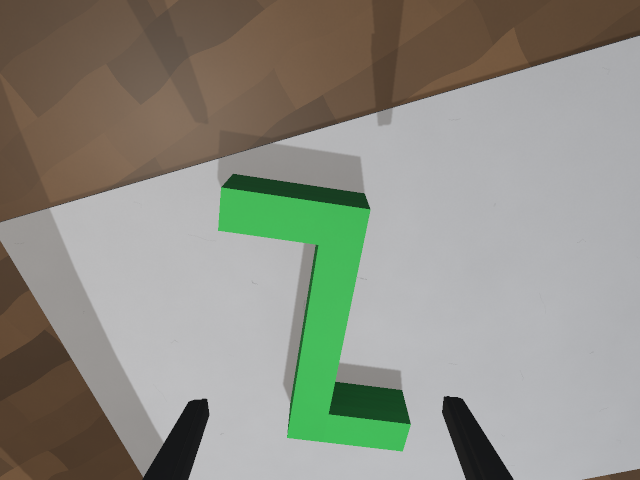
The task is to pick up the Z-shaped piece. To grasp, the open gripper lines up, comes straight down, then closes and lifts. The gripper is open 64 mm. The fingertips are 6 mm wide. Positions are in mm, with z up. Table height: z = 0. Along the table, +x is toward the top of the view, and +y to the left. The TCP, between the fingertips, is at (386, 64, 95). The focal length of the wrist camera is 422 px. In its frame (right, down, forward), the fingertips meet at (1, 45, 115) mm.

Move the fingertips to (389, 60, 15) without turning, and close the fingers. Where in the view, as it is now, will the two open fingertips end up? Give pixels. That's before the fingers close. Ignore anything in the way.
(260, 271) and (403, 269)

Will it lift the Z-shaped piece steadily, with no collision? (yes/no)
yes

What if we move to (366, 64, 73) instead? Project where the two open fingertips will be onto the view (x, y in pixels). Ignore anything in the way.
(230, 405) and (418, 403)

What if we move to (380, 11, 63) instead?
(382, 354) and (567, 352)

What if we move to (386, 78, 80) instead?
(173, 370) and (381, 367)

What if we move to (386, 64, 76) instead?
(223, 362) and (426, 360)
